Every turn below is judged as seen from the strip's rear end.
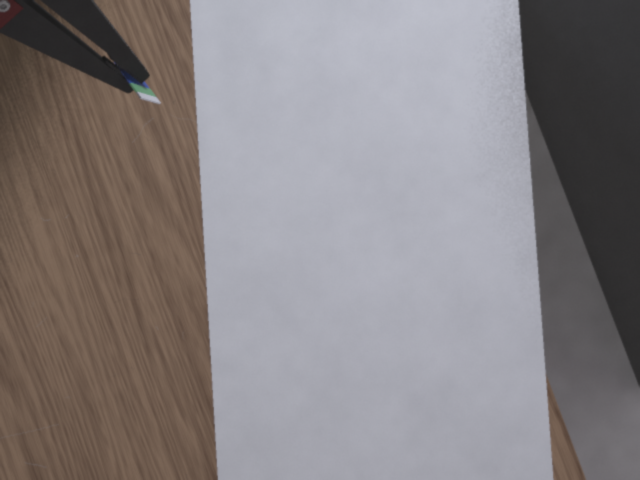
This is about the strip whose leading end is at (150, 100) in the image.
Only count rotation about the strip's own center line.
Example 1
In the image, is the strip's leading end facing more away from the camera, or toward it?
toward
